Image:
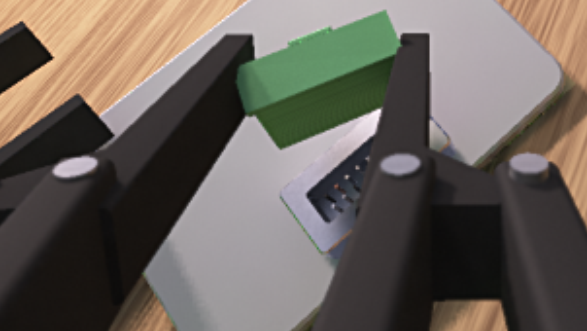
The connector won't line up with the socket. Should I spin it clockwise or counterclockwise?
Spin it 17° counterclockwise.
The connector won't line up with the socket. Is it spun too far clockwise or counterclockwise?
It's spun 17° too far clockwise.
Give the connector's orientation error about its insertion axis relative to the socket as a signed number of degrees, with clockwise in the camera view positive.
17°
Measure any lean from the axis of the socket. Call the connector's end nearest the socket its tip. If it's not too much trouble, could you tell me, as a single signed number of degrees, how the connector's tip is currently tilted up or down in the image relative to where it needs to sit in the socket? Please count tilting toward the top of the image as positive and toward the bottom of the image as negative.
-4°
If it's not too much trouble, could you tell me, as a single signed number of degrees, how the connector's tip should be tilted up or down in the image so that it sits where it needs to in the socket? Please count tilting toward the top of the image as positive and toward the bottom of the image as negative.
+4°
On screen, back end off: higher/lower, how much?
Higher, 4°
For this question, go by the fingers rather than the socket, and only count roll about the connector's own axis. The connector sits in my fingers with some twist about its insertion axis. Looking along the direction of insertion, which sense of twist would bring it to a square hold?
Clockwise
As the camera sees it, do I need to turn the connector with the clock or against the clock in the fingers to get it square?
with
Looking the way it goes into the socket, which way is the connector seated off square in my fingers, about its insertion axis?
Counterclockwise
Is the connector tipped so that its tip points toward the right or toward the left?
Its tip points toward the left.
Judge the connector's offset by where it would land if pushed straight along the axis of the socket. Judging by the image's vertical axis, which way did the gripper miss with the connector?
Up
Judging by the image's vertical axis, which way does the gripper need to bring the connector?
Down
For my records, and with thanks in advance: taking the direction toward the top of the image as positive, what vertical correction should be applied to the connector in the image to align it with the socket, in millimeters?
-7 mm
